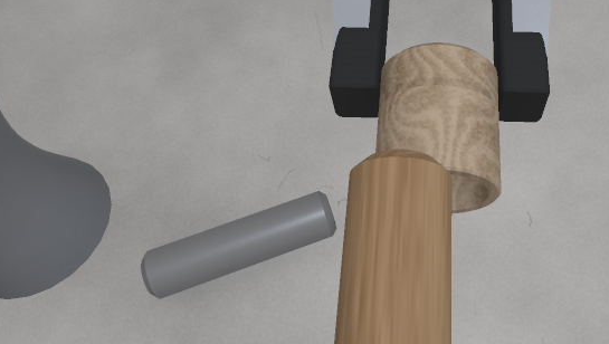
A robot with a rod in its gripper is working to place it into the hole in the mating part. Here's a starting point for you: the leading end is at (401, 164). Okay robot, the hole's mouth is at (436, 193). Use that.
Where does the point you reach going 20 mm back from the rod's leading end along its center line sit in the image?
(394, 317)

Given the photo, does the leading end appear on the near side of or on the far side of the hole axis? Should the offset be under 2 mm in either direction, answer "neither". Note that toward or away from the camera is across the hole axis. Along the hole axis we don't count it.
near side

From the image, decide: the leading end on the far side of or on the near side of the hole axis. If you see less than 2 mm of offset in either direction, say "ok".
near side

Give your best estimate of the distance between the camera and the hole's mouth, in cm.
10.8 cm

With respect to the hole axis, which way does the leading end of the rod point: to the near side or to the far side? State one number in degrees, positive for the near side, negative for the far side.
0

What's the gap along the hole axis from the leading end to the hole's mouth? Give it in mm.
3 mm

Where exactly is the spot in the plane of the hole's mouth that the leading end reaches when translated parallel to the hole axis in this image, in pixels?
(402, 142)

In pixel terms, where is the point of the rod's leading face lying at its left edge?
(365, 163)

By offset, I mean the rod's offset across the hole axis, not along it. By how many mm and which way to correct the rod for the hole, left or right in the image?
5 mm right

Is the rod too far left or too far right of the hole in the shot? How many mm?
Left, 5 mm

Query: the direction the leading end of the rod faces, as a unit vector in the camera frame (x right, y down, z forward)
[0.02, -0.86, 0.52]

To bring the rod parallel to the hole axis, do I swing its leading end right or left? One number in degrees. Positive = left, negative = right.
0

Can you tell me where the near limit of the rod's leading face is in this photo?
(400, 149)
